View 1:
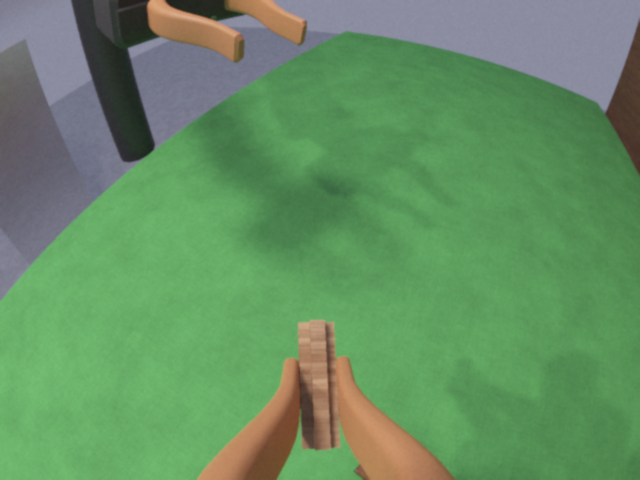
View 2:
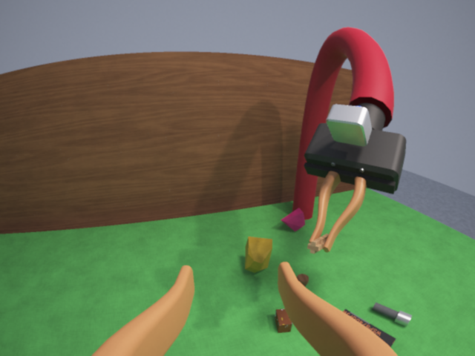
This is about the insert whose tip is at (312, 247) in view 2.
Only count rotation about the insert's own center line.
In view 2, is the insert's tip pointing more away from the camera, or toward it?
Toward
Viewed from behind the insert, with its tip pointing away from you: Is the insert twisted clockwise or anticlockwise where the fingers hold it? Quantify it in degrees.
Clockwise, 6.5 degrees
